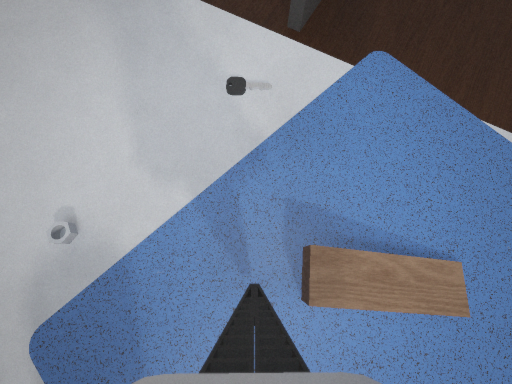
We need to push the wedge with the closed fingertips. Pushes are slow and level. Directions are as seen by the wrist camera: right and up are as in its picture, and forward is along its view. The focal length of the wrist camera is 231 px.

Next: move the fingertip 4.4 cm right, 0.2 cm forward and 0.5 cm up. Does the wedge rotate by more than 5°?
No.

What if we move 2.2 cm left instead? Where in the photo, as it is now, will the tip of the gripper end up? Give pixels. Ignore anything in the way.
[222, 294]

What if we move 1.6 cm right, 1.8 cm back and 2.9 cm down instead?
[280, 355]

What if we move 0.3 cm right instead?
[259, 294]

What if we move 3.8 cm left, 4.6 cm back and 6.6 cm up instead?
[174, 198]
